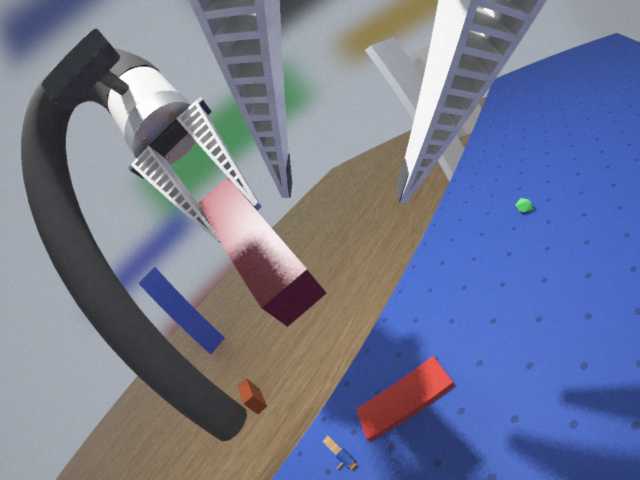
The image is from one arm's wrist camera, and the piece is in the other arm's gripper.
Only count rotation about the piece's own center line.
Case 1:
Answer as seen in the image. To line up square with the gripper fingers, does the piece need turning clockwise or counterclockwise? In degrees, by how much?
counterclockwise, 4°
